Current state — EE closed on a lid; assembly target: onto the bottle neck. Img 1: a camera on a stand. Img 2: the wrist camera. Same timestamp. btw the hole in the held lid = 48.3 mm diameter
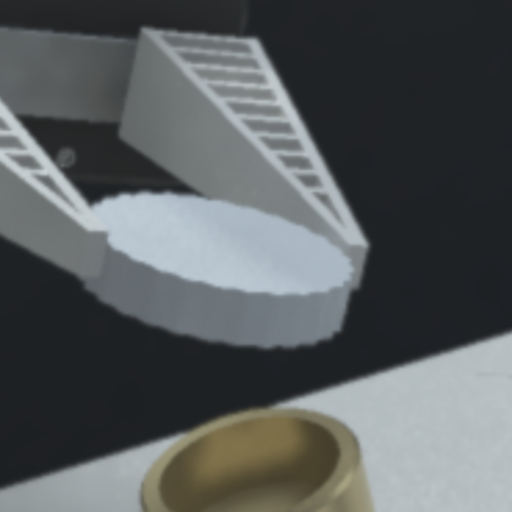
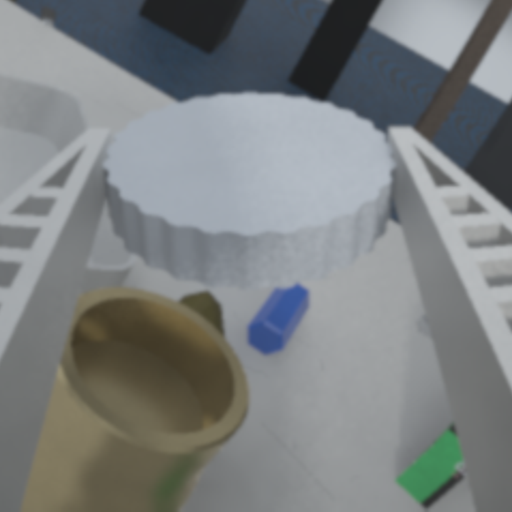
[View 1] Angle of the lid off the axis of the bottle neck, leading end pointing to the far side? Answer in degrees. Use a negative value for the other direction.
-8

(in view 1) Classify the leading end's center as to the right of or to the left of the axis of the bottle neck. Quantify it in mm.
Right, 1.4 mm

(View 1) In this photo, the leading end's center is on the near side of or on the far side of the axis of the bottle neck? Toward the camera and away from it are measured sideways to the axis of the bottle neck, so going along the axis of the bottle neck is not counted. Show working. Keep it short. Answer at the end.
View 1: leading end at x=210, y=293, bottle neck at x=249, y=469
View 2: leading end at x=249, y=201, bottle neck at x=155, y=361
Let g be the gap along the axis, d the offset away from view 1's camera, and s the offset to the right in view 1
s ≈ 1.4 mm
In view 1 it looks 36.0 mm out along the axis: 0.84 g + 0.54 d = 36.0
In view 2 it looks 35.6 mm out along the axis: 0.71 g - 0.7 d = 35.6
Solving: g = 45.7 mm, d = -4.5 mm
Answer: Near side

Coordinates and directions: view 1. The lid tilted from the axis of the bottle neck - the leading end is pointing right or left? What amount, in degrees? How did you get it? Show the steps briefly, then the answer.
Leading end at x=210, y=293
10 mm back along its center line: x=220, y=247
If it were straight, that would be at x=199, y=251
The difference has a component of 21.8 px right
At about 5.05 px/mm, that's 21.8 / 5.05 = 4.3 mm
Its top leans asin(4.3 / 10) = 25° that way, so its leading end points left
Answer: Left, 25 degrees
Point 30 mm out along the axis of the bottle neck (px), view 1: x=217, y=349
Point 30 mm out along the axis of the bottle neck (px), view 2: x=213, y=271
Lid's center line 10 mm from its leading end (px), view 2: x=249, y=156
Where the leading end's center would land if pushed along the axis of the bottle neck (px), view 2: x=157, y=347
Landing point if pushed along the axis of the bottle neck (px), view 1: x=258, y=478
